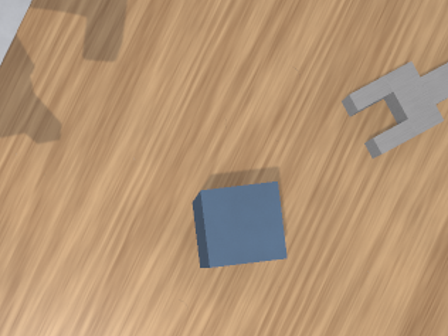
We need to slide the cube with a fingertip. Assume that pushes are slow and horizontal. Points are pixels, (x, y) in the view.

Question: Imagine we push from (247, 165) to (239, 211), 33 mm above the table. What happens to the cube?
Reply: It slides along with almost no turn.
